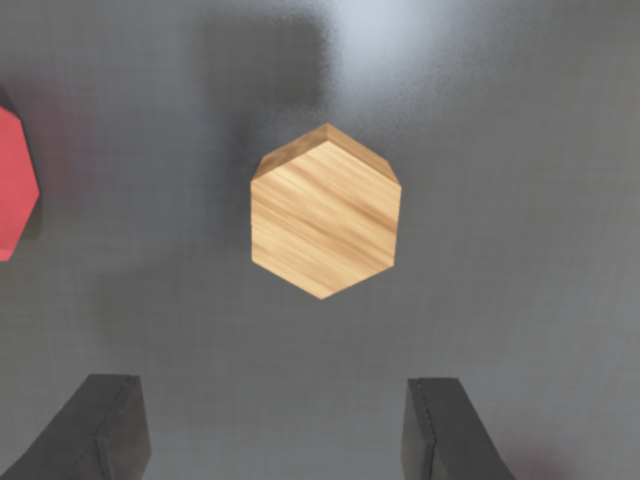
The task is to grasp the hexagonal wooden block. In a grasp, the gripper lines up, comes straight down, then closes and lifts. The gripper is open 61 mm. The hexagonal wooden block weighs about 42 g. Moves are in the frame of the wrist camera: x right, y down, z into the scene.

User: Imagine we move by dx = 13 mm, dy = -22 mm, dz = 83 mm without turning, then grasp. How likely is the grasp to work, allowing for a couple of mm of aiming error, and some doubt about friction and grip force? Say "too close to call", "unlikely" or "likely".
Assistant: unlikely

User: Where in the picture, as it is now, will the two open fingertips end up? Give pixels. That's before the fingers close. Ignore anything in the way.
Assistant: [250, 287] and [400, 289]
